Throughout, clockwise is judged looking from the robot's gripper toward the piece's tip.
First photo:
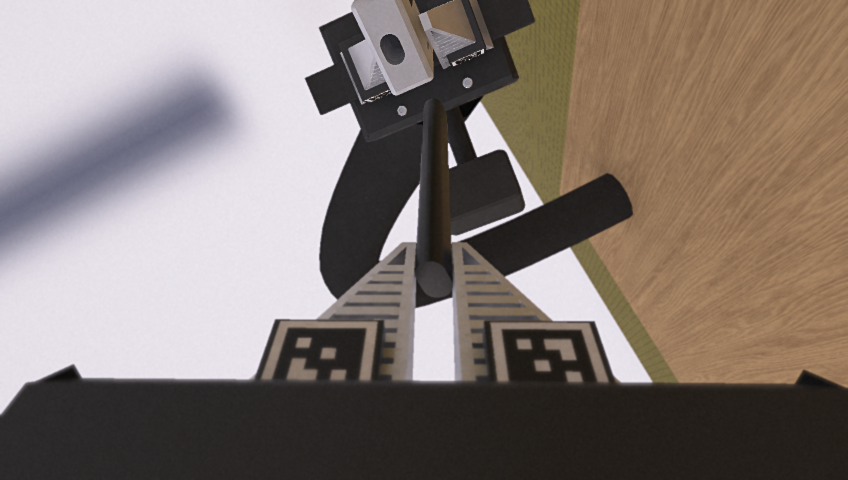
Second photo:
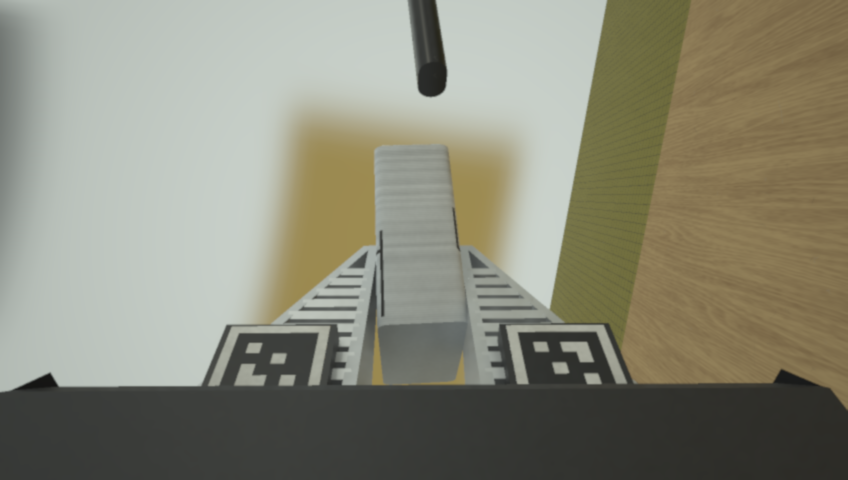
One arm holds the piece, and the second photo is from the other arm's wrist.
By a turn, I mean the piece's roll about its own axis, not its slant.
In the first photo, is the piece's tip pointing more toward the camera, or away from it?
away

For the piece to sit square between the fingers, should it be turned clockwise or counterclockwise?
clockwise
